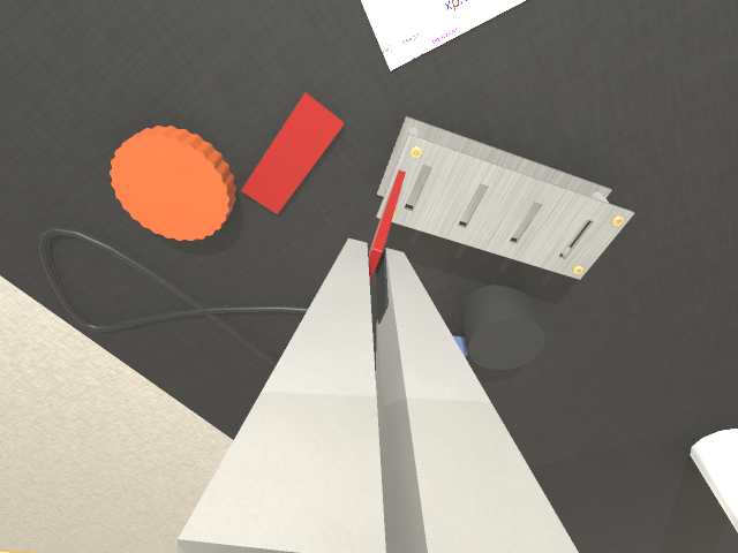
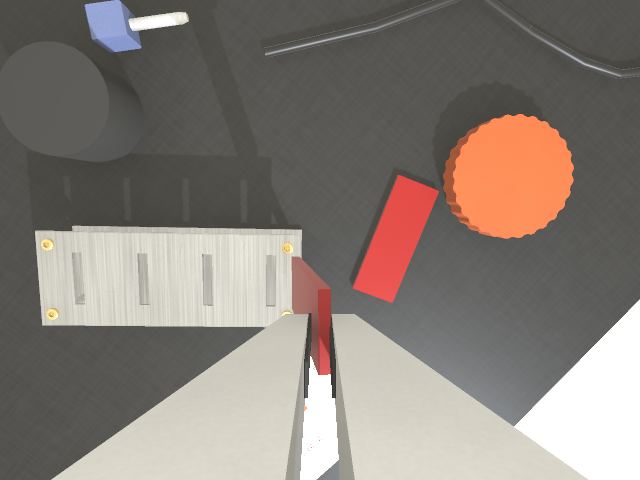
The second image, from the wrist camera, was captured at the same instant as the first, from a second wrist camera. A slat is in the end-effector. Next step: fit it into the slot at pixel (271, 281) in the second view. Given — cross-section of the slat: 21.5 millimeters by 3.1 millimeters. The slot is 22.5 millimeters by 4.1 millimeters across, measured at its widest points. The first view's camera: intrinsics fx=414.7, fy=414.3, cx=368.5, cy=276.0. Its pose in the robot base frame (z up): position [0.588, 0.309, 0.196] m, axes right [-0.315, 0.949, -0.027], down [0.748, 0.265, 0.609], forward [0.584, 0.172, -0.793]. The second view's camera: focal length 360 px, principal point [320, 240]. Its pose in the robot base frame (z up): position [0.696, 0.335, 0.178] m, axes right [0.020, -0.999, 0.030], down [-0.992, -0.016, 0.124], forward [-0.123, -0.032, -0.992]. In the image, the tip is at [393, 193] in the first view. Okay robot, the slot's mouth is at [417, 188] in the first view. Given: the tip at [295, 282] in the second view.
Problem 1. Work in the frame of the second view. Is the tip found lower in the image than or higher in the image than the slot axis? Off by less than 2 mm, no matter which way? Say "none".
none
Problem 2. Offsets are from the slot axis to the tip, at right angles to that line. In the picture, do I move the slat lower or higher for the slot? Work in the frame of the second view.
Move it lower in the picture.
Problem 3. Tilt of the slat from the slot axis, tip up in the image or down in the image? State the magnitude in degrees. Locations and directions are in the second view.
down, 2°
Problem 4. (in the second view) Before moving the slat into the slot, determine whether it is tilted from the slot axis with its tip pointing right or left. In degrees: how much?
left, 9°
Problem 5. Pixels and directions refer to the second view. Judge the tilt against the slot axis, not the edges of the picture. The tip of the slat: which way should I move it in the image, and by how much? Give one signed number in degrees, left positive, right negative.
-9°
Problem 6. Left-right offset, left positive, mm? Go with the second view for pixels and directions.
-10.9 mm
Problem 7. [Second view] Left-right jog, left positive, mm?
10.9 mm
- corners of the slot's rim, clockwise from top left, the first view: [423, 164], [432, 167], [412, 211], [404, 208]
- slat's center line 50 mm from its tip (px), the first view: [372, 258]
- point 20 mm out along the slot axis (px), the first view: [420, 210]
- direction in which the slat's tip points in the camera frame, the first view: [0.18, -0.59, 0.79]
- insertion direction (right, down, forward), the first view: [0.03, -0.61, 0.79]
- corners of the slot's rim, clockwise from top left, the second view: [266, 255], [276, 255], [275, 306], [266, 306]
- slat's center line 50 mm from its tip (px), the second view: [317, 319]
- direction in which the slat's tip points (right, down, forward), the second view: [-0.18, -0.09, 0.98]
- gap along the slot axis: 8.7 mm
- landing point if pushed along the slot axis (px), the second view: [296, 277]
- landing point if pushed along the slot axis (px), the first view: [393, 184]
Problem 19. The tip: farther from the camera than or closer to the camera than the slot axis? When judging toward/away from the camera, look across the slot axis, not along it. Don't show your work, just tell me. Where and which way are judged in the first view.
closer
